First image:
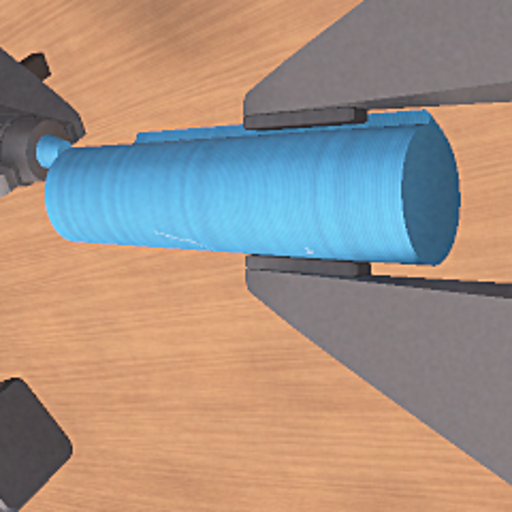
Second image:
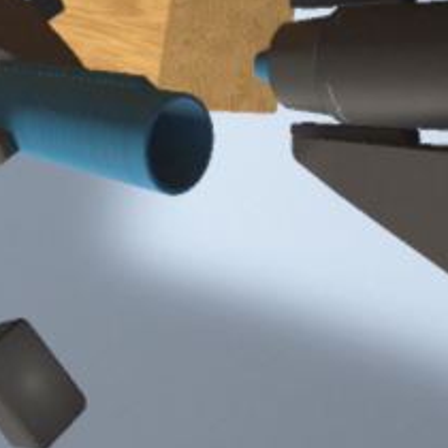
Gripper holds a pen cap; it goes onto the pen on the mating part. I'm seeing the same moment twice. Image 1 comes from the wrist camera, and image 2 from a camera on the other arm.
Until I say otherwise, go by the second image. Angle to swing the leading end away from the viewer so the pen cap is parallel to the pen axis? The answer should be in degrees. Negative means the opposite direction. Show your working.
Leading end at [180, 144]
30 mm back along its center line: [61, 119]
If it were straight, that would be at [56, 131]
The difference has a component of 4.5 px away from the viewer
At about 3.31 px/mm, that's 4.5 / 3.31 = 1.4 mm
Its rear end leans asin(1.4 / 30) = 3° that way, so its leading end points toward the viewer
Final answer: 3
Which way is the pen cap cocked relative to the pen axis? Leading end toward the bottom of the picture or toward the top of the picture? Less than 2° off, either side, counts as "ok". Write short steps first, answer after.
Leading end at [180, 144]
30 mm back along its center line: [61, 119]
If it were straight, that would be at [56, 131]
The difference has a component of 11.8 px toward the top of the picture
At about 4.63 px/mm, that's 11.8 / 4.63 = 2.5 mm
Its rear end leans asin(2.5 / 30) = 5° that way, so its leading end points toward the bottom of the picture
Final answer: down
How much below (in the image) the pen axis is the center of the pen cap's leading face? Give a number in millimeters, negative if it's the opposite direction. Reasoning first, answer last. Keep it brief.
Leading end at [180, 144], pen at [261, 65]
Gap along the axis ≈ 14.1 mm
Pushed straight on, it lands at [258, 152]
Its miss has a component of 86.9 px toward the bottom of the picture
Scale that way ≈ 6.09 px/mm
Offset = 86.9 / 6.09 = 14.3 mm
Final answer: 14.3
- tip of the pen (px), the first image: [65, 151]
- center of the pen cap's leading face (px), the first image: [76, 194]
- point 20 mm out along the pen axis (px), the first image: [141, 155]
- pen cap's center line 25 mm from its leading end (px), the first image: [195, 194]
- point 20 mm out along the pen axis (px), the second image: [156, 65]
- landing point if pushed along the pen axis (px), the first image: [25, 189]
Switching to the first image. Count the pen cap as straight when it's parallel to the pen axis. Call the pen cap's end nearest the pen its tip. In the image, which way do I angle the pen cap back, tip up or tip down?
Tip up
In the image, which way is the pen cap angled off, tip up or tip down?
Tip down
